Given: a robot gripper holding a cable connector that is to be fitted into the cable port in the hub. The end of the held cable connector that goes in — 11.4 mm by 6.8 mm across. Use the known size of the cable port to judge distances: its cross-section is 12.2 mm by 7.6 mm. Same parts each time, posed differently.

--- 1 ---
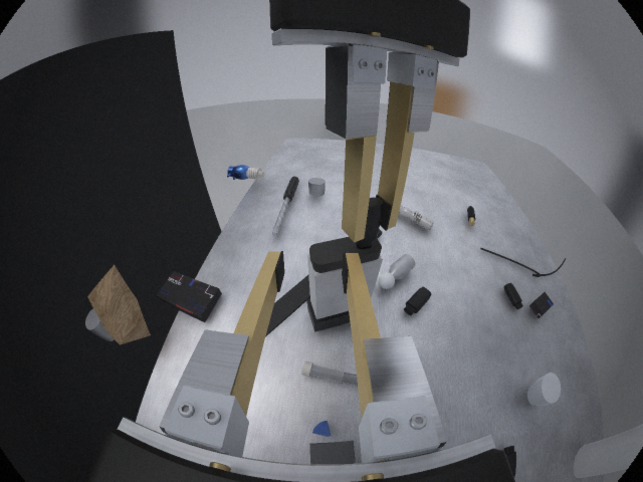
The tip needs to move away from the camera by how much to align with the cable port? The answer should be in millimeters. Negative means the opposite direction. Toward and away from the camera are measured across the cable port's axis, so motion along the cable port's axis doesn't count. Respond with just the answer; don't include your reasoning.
0.0

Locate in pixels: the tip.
(364, 243)

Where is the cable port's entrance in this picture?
(364, 244)

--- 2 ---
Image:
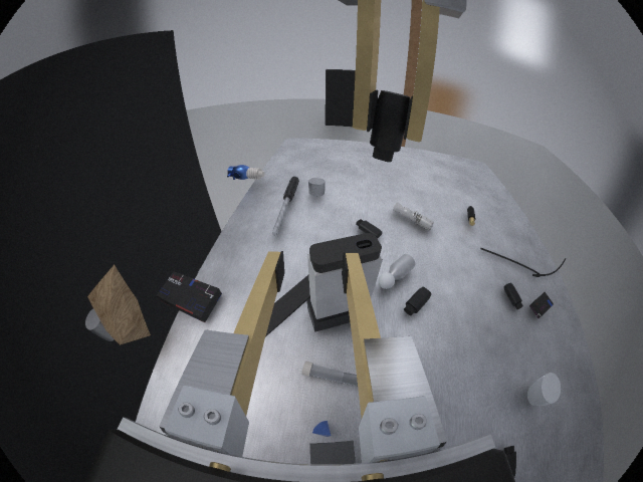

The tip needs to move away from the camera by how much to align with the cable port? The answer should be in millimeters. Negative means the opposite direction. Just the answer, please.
-1.3

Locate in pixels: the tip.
(382, 158)

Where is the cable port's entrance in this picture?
(364, 244)

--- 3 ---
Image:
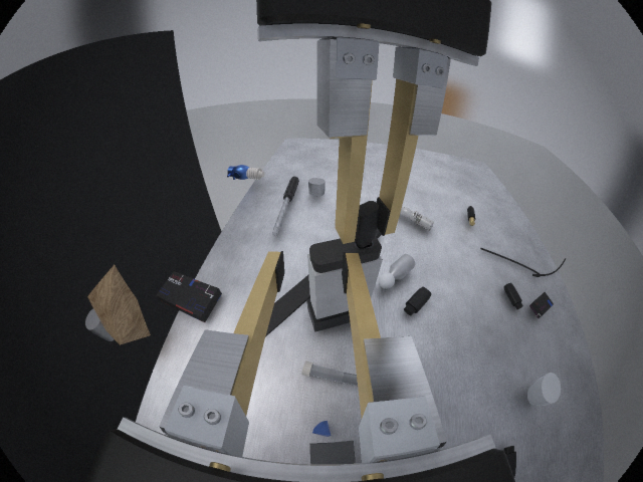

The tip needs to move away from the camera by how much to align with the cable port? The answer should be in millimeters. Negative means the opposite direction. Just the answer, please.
1.8

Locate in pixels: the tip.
(364, 242)

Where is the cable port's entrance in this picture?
(364, 244)

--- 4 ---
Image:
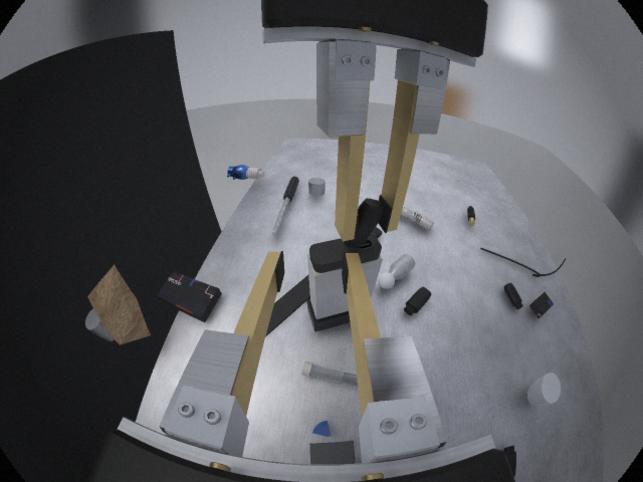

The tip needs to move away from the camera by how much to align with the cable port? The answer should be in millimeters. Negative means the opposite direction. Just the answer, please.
5.4

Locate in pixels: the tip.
(351, 244)

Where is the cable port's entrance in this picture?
(364, 244)

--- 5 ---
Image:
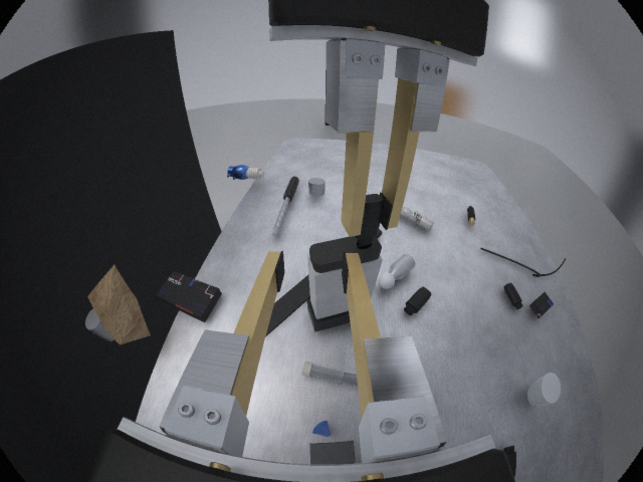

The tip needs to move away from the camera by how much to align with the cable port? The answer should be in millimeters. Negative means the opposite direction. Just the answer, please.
0.0

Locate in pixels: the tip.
(364, 241)

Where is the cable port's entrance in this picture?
(364, 244)

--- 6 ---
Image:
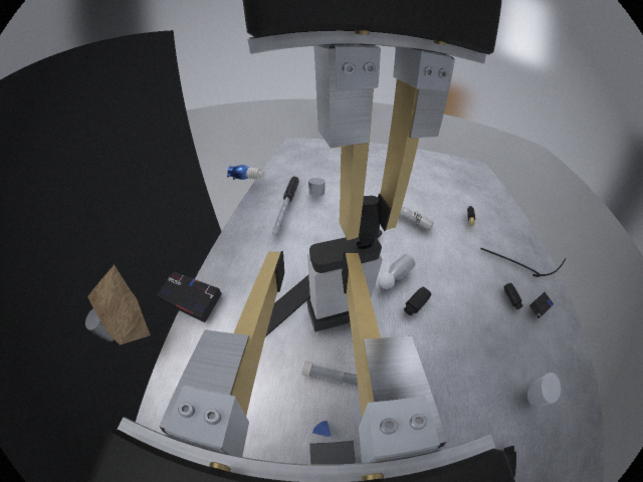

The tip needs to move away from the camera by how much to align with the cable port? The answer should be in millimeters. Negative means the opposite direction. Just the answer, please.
-1.2

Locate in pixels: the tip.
(367, 240)

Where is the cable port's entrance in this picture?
(364, 244)

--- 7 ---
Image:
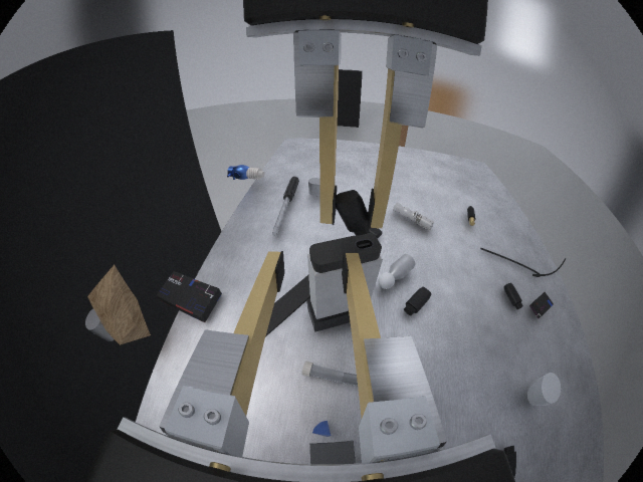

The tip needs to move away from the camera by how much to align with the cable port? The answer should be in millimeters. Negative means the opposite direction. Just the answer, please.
-3.0

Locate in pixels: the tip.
(361, 231)

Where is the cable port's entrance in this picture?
(364, 244)

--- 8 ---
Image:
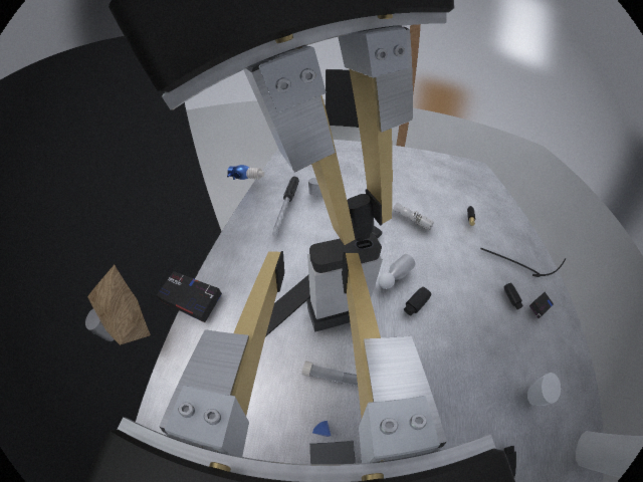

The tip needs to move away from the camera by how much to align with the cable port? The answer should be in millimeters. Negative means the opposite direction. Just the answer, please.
1.3

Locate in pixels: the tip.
(362, 235)

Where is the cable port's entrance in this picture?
(364, 244)
